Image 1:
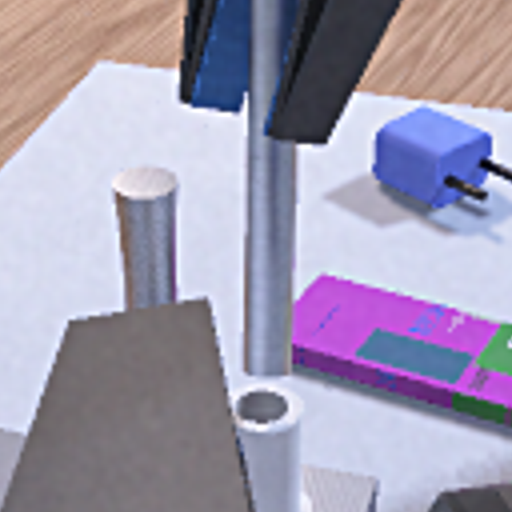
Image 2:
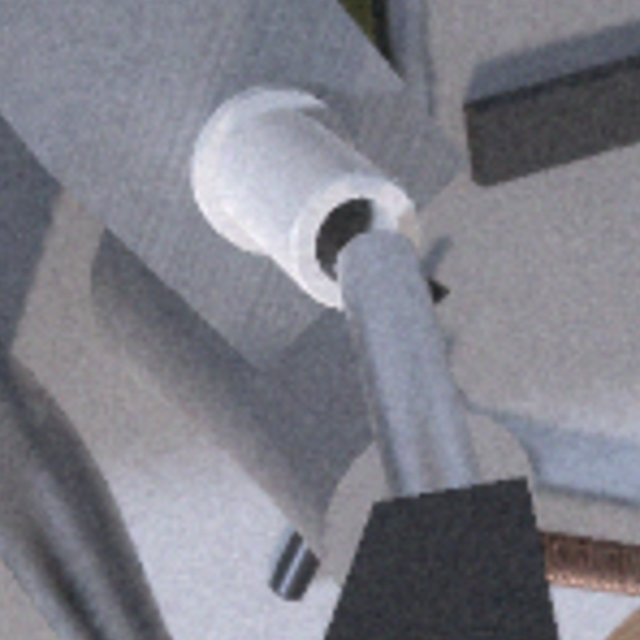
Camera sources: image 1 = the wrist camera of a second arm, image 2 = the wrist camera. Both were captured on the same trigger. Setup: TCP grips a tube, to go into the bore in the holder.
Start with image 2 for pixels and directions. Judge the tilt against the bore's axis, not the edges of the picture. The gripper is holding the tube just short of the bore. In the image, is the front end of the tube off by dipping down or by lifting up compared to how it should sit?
up

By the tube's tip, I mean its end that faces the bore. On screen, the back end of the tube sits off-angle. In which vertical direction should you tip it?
Up

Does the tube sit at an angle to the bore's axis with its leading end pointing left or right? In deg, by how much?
Right, 13.4°

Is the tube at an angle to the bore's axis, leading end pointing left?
No
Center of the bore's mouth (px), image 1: (261, 406)
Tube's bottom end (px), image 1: (267, 371)
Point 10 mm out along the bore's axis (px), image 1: (261, 356)
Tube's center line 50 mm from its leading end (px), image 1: (275, 52)
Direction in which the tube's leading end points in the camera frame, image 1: [-0.01, 0.96, 0.30]
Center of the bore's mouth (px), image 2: (358, 242)
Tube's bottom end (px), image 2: (378, 264)
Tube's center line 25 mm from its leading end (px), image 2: (425, 446)
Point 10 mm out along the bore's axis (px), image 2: (399, 278)
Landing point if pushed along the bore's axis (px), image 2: (350, 240)
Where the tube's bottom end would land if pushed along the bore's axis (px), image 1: (266, 406)

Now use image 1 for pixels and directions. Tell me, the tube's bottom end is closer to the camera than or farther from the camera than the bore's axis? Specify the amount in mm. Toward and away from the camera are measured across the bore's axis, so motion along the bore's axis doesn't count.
0 mm

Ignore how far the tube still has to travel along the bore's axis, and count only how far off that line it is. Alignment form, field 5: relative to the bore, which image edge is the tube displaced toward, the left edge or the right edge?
Right edge

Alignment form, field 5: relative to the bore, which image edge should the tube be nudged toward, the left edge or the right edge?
Left edge
